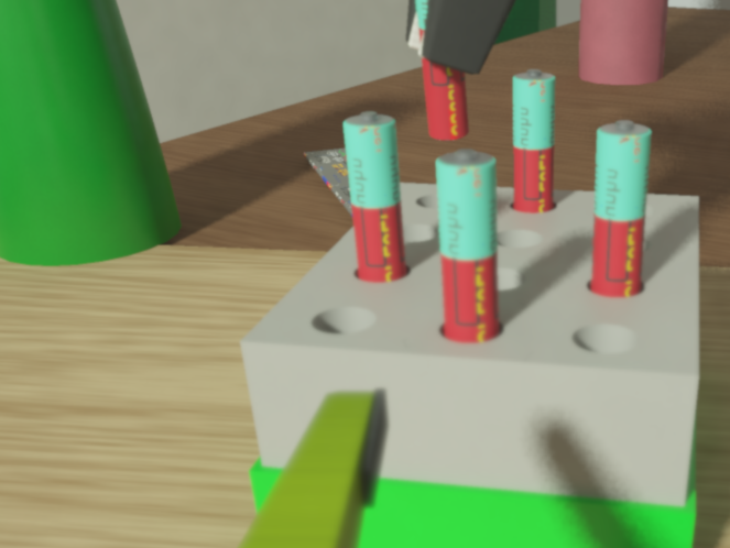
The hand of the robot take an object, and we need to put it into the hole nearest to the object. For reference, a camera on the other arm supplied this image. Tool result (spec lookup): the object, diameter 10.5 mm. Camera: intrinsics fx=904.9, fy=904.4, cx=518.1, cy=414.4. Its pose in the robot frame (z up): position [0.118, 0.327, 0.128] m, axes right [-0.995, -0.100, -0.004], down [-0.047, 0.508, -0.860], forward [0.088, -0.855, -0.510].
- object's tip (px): (449, 133)
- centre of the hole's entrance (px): (439, 201)
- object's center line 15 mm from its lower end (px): (444, 75)
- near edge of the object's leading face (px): (449, 141)
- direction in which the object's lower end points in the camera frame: [0.04, 0.78, 0.63]
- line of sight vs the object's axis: 69 deg
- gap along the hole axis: 17.3 mm
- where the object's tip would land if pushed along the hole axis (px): (451, 198)
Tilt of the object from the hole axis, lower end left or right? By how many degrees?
right, 2 deg
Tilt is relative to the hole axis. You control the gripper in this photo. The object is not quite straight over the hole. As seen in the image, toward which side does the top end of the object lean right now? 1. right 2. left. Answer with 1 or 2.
2
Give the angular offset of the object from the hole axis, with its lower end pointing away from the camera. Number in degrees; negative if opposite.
8
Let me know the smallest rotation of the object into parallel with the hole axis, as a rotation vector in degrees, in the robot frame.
[8, -1, 0]
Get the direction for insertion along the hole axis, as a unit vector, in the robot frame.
[0.00, 0.00, -1.00]
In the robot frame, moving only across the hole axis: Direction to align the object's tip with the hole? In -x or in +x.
+x
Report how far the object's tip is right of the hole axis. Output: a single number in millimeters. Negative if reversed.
3.5
